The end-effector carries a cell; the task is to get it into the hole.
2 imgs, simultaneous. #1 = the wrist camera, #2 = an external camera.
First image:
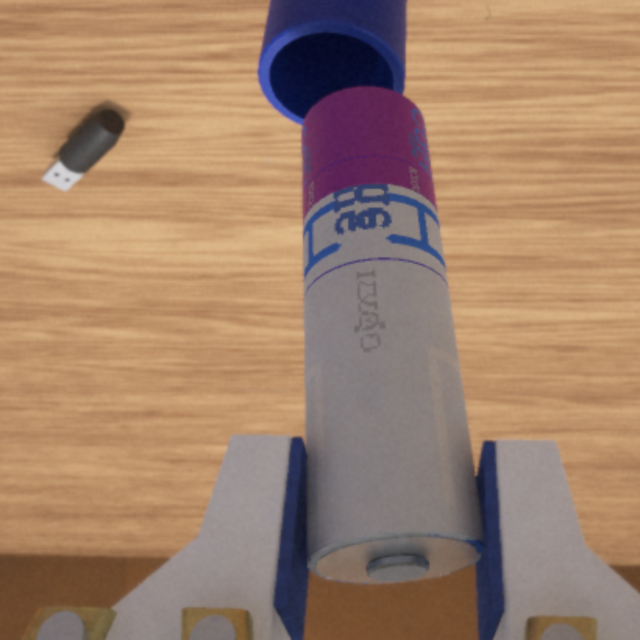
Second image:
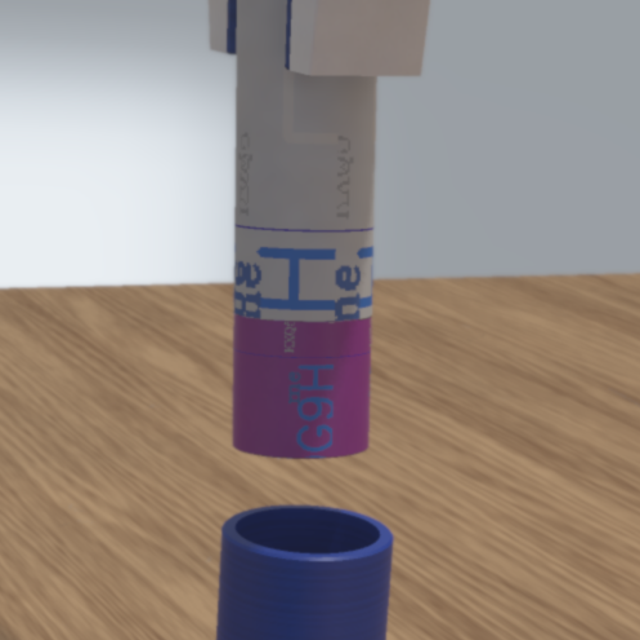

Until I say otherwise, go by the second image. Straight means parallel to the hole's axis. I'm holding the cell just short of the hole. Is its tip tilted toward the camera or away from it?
Toward the camera.
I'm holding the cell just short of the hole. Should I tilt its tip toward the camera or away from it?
Away from the camera.
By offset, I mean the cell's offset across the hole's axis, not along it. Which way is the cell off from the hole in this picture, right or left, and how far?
Left, 1.9 mm
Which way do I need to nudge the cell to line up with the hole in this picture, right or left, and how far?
Right, 1.9 mm
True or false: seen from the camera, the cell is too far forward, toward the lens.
False
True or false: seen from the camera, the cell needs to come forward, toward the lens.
True
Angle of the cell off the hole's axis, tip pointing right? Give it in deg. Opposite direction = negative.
3
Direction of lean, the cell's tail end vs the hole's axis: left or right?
left
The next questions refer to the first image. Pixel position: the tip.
[363, 131]
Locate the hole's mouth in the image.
[331, 82]
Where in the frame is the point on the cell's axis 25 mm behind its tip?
[373, 250]
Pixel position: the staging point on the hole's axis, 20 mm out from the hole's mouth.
[323, 166]
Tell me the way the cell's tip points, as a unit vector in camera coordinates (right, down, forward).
[-0.08, -0.80, 0.60]
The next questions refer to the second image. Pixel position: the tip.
[300, 447]
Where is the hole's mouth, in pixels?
[308, 530]
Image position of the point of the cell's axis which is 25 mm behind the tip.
[303, 285]
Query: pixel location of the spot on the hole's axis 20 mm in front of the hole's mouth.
[316, 402]
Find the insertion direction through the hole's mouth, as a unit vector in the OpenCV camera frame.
[-0.08, 0.97, 0.24]
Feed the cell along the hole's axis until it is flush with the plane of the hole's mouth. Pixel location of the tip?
[296, 517]
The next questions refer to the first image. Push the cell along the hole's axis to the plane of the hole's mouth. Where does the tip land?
[366, 85]
